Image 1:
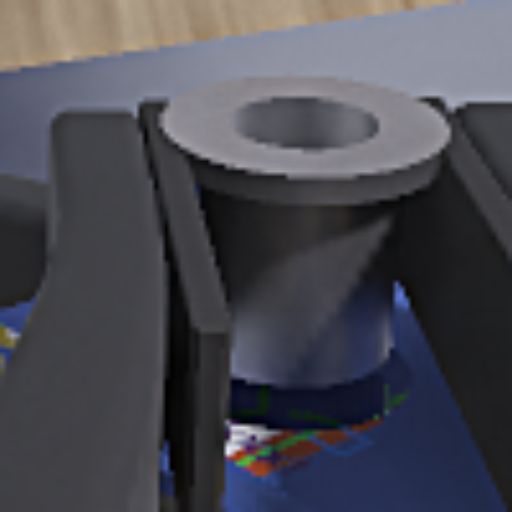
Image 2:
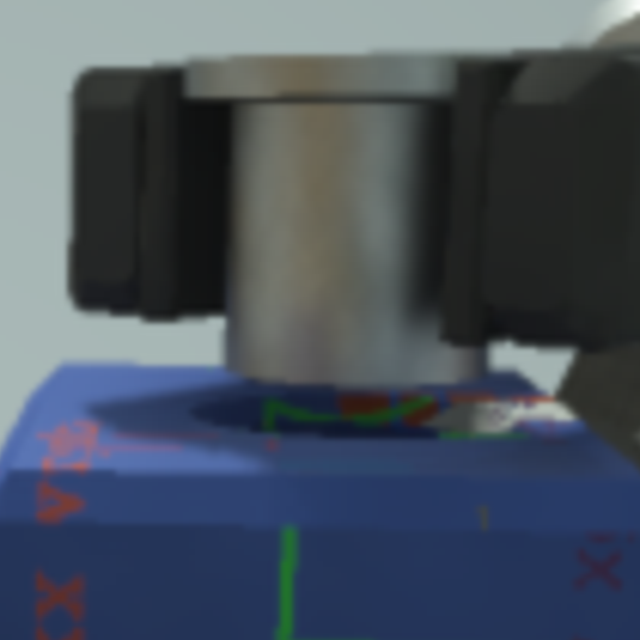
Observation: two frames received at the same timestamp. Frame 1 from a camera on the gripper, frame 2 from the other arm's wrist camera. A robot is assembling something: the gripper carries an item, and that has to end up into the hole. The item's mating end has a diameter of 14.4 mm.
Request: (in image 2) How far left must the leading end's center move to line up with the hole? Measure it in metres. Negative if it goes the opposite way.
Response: 0.000
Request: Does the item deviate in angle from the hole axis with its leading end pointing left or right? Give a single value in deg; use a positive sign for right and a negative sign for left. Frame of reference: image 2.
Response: 0
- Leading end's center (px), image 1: (288,339)
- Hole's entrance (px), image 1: (286,369)
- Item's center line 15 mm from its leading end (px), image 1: (301,146)
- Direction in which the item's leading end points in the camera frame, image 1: [0.02, 0.89, 0.45]
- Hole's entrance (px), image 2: (351,414)
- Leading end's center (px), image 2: (354,369)
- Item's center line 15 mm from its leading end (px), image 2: (368,90)
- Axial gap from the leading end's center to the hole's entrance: 0.003 m
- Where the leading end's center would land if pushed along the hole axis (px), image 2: (351,414)
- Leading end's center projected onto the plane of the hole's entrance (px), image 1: (286,369)
